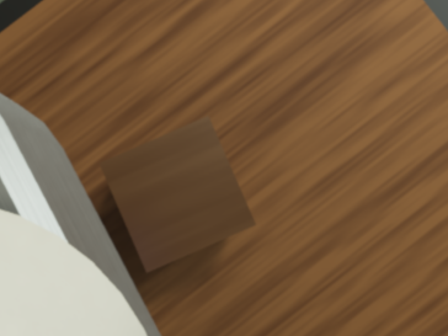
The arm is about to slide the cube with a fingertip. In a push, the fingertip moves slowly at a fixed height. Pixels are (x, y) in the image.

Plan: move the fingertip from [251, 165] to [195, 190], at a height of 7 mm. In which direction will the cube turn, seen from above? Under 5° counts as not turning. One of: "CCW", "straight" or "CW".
straight
